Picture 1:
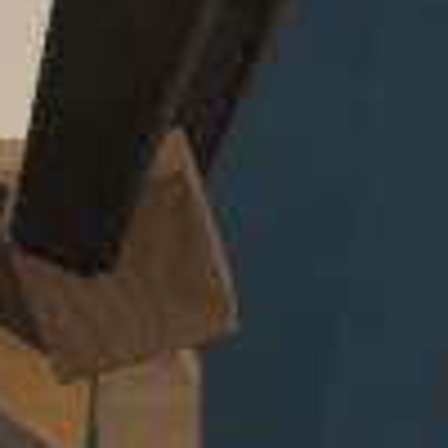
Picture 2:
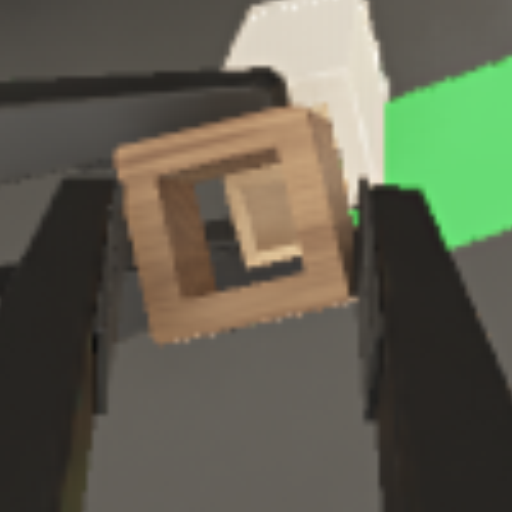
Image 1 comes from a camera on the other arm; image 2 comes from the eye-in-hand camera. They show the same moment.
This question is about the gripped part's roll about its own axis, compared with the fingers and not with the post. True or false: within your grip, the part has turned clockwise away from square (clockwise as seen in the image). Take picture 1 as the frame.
False

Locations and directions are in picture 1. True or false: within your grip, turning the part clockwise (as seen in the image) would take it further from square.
False

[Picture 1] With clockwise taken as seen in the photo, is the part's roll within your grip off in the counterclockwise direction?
Yes

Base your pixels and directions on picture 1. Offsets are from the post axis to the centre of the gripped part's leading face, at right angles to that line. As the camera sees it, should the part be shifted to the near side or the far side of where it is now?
the far side

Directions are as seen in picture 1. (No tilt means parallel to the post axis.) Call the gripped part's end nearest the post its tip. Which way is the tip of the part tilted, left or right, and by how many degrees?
Right, 18 degrees

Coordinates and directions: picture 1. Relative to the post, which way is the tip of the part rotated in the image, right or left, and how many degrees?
Right, 18 degrees
